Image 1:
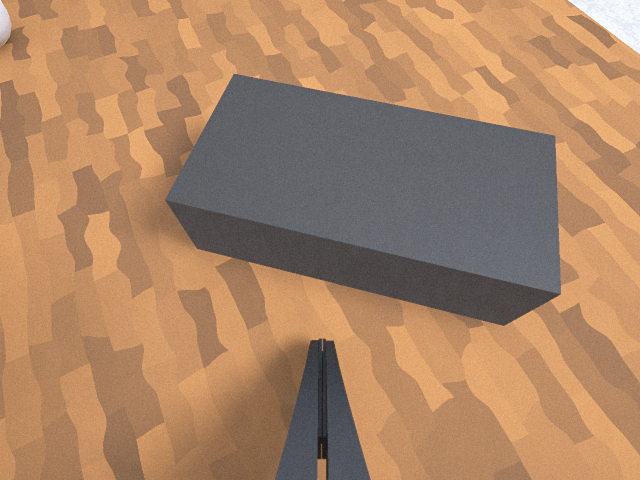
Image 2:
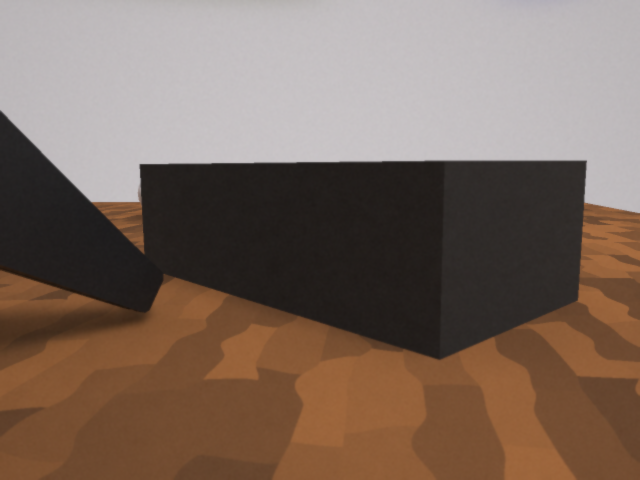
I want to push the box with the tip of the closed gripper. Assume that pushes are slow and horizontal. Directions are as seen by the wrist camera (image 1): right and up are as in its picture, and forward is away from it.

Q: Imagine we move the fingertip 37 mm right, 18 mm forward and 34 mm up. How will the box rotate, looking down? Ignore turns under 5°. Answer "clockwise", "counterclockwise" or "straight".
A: counterclockwise

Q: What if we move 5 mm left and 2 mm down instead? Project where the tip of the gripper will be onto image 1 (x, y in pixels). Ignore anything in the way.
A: [307, 355]
